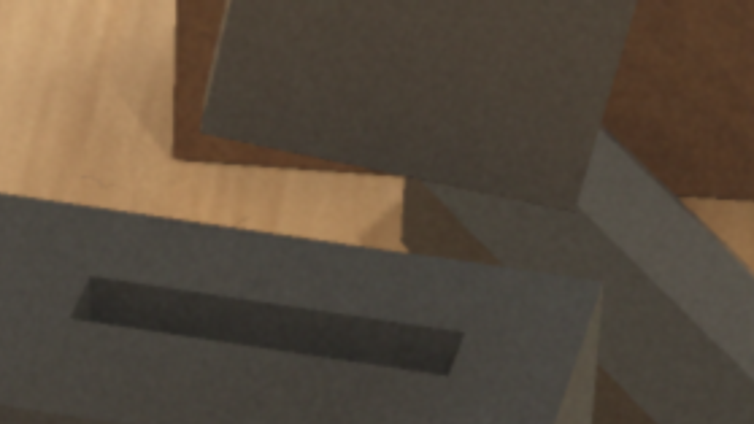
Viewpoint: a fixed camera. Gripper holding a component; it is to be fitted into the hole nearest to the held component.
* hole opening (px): [267, 325]
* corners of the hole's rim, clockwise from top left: [90, 275], [465, 332], [448, 376], [69, 318]
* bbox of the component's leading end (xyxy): [199, 93, 575, 213]
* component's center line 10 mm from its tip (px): [422, 25]
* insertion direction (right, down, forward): [-0.03, 0.80, 0.60]
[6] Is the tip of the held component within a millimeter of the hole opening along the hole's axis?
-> no
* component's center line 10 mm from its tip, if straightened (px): [395, 19]
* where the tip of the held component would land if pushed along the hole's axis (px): [382, 274]
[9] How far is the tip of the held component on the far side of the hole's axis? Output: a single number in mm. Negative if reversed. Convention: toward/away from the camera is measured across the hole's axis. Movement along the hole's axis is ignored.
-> +7.0
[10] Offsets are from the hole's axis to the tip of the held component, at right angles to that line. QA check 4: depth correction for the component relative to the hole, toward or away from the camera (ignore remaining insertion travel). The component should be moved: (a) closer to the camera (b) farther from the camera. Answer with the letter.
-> a
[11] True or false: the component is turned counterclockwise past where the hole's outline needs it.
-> True
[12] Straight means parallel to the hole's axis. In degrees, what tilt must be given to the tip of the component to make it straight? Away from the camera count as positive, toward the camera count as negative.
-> -2°
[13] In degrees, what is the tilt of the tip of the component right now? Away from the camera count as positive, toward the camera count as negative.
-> +2°
